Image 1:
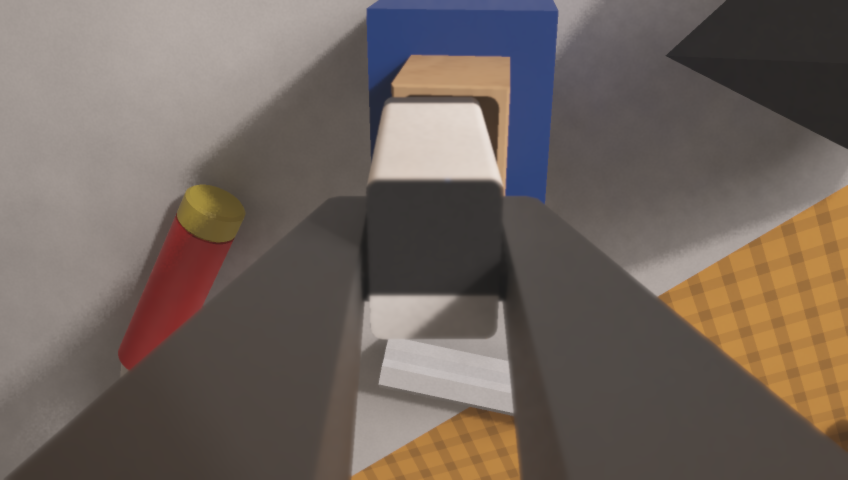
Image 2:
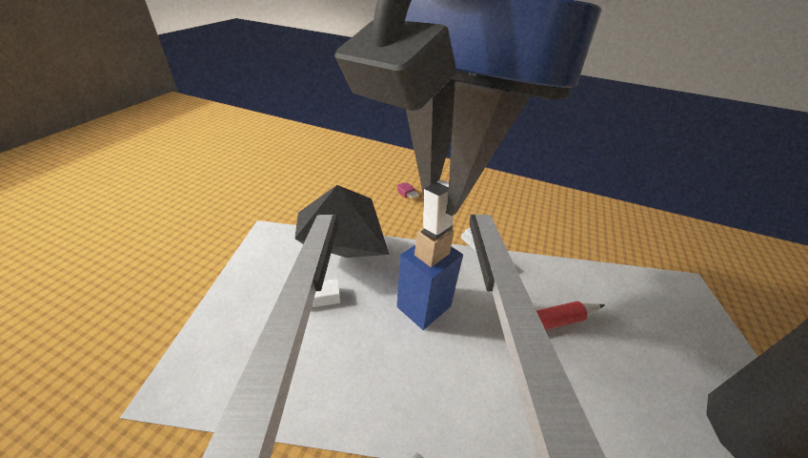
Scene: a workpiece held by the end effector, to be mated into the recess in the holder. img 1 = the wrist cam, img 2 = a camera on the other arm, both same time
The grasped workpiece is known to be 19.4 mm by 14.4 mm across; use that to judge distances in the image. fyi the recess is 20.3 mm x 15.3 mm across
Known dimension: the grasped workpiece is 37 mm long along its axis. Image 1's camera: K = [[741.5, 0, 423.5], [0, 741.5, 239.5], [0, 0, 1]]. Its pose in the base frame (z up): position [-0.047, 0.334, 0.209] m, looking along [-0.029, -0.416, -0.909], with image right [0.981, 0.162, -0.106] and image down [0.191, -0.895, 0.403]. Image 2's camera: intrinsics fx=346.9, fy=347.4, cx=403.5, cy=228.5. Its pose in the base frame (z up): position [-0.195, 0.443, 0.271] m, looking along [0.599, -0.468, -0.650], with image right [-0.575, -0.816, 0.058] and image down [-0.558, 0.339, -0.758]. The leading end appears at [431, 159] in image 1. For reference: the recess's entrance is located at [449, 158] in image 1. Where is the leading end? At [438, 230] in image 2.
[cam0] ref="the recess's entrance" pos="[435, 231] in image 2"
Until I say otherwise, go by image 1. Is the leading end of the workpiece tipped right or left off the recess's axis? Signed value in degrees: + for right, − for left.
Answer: -6

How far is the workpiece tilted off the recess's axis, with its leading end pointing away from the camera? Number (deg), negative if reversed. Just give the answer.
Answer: 2

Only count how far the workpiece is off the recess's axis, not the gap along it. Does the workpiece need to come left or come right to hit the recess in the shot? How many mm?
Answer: Right, 2.7 mm

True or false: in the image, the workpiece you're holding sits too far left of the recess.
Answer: True
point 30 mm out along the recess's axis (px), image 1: [430, 232]
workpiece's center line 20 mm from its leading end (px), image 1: [432, 205]
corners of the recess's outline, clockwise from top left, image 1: [400, 94], [499, 96], [494, 219], [402, 215]
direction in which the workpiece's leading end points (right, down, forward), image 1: [0.00, -0.40, 0.91]
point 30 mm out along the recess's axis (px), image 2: [440, 199]
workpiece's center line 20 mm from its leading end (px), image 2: [439, 208]
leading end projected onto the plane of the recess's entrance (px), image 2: [437, 233]
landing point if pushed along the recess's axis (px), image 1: [433, 152]

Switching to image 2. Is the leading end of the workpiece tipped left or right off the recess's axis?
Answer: right
